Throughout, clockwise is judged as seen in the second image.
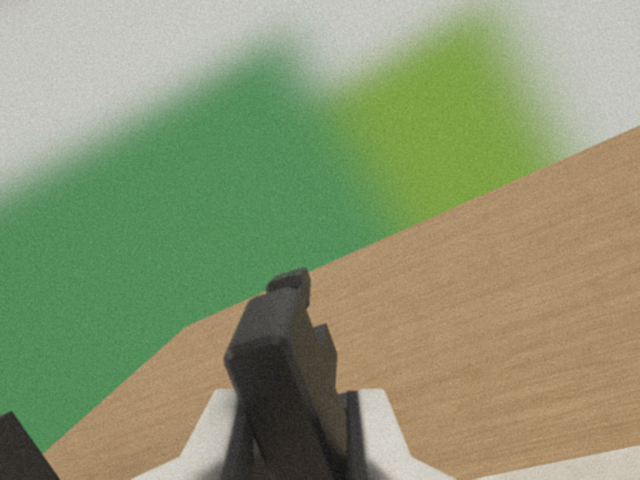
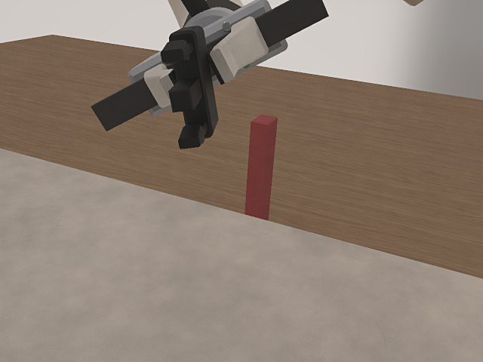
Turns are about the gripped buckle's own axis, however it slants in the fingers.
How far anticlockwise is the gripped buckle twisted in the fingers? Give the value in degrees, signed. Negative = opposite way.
-19
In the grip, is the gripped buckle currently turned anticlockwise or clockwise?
clockwise
